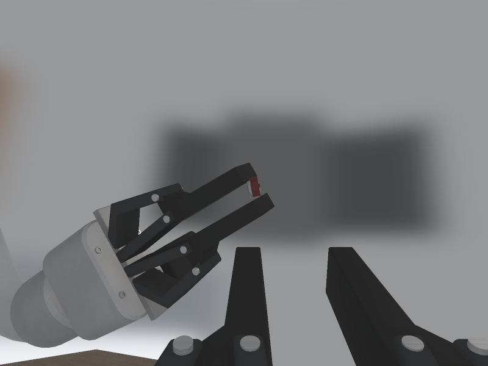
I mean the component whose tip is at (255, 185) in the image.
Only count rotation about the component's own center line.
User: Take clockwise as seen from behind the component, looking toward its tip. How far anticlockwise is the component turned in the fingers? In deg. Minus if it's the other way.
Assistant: 19.4
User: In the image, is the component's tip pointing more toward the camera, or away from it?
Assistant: Toward
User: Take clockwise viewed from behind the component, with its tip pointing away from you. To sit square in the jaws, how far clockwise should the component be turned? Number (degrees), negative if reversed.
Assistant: 19.4
